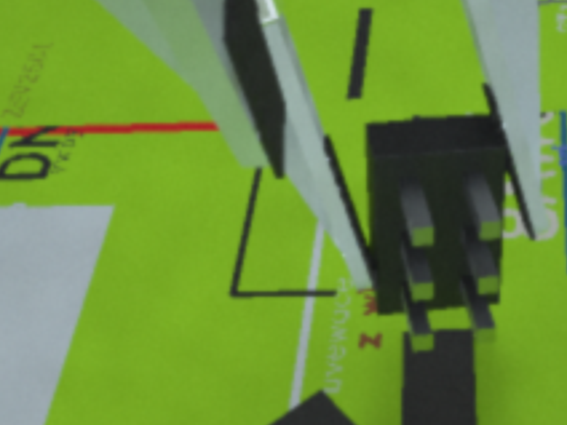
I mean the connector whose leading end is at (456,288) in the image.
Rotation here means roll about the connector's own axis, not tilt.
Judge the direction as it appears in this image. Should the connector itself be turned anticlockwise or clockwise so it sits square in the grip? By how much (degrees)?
anticlockwise, 15.4°
